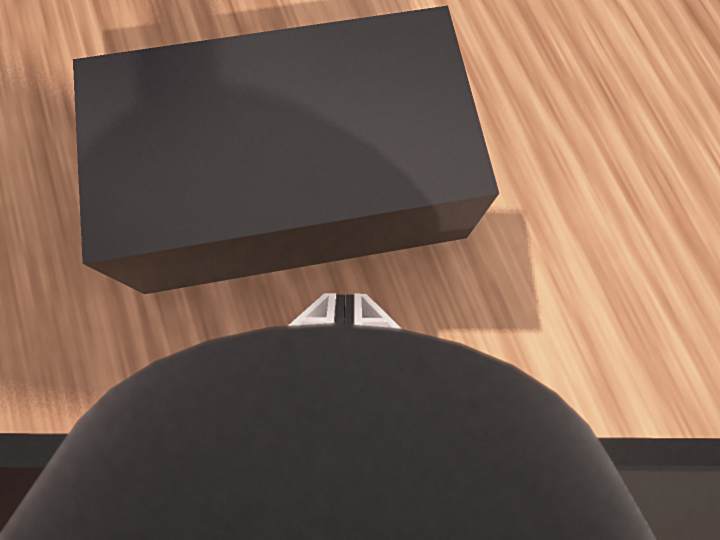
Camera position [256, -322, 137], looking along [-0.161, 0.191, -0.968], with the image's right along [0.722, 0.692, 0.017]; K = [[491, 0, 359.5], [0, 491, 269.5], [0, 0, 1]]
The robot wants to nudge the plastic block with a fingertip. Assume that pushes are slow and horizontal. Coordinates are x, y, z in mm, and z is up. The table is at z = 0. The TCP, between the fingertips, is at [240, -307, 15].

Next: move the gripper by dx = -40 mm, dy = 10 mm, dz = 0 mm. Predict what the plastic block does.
It slides, and turns clockwise by about 15° (seen from above).

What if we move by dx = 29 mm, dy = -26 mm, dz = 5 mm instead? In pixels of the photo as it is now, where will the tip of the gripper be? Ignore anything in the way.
[356, 478]

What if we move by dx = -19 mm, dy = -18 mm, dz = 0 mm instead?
[239, 307]

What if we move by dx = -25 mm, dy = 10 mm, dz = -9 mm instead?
[305, 227]

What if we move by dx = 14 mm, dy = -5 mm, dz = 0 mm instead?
[371, 362]
